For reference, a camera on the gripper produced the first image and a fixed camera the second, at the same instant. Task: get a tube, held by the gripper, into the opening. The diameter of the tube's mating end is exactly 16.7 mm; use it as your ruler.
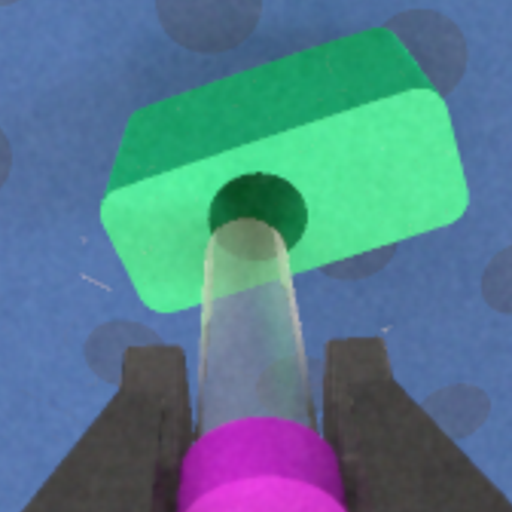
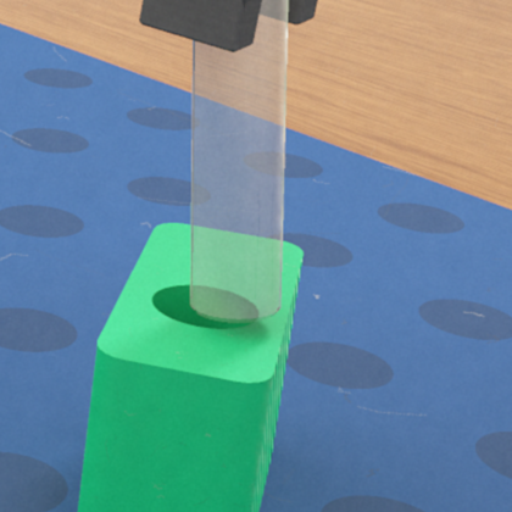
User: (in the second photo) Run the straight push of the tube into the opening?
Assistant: Not yet. Swing the tube's tail end 6.8° right and 3.4° towards the camera, pivoting on its leading end. Shift the tube 5.6 mm left and 5.3 mm away from the camera. Then guide it straight in.
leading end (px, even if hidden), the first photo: (245, 255)
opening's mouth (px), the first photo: (258, 218)
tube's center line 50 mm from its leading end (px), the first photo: (254, 388)
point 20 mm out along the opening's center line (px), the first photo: (261, 269)
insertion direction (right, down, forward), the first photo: [-0.04, -0.47, 0.88]
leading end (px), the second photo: (235, 309)
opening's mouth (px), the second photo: (205, 306)
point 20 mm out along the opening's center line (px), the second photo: (218, 208)
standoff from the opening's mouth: 2.6 mm
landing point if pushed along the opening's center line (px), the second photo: (233, 321)
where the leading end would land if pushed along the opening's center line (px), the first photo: (245, 249)
